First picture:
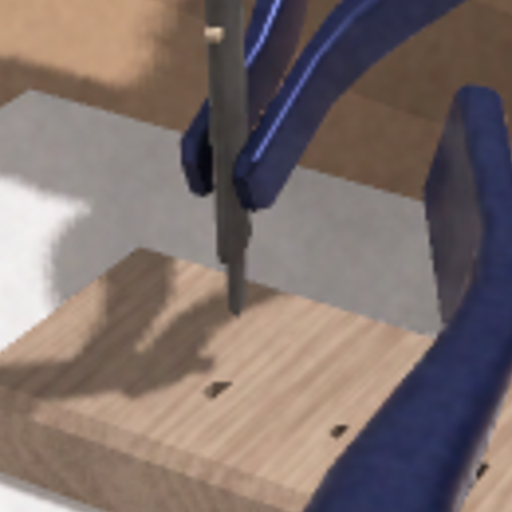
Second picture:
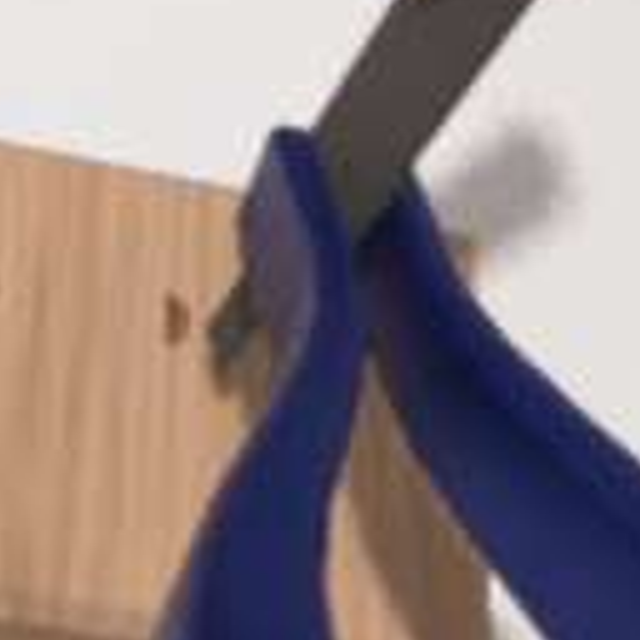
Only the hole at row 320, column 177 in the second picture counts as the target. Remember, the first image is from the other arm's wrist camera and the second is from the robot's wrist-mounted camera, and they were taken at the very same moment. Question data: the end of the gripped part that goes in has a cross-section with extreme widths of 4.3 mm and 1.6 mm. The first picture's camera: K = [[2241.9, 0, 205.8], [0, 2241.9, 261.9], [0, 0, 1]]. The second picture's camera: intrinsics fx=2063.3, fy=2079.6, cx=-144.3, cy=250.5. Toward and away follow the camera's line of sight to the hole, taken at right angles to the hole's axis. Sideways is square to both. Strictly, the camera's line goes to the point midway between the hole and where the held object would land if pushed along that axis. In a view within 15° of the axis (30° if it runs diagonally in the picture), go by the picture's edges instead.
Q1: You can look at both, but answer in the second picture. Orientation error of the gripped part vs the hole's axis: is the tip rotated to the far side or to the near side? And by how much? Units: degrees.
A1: 7° to the near side
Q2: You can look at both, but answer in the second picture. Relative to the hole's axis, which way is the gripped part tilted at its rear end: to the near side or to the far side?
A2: far side
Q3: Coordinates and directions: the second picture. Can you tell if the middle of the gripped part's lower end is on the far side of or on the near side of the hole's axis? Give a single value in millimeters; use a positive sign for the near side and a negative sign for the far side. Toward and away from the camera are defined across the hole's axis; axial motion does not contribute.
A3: 5
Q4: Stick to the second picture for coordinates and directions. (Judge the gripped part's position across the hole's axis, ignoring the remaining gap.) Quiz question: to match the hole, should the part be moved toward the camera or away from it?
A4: Away from it
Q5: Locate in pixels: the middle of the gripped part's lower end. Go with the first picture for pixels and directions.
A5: (237, 305)
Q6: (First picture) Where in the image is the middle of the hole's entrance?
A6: (215, 389)
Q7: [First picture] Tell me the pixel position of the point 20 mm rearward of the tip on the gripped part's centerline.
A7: (231, 165)
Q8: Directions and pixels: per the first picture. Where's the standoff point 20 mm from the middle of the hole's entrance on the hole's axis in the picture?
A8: (222, 240)
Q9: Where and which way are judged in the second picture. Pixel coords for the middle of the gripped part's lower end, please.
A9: (221, 351)
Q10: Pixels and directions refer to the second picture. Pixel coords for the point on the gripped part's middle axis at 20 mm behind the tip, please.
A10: (324, 199)
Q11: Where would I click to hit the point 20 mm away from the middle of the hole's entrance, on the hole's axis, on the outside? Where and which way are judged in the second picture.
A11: (266, 205)
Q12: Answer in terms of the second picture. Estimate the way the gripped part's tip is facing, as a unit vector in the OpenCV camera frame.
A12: [-0.22, 0.57, 0.79]
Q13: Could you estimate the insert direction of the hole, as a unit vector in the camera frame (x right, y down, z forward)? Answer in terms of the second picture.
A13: [-0.20, 0.45, 0.87]
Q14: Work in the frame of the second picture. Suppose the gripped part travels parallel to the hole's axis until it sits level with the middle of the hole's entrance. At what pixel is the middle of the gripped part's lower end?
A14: (186, 392)
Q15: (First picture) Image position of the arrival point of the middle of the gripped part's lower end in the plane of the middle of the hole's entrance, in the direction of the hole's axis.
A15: (234, 363)
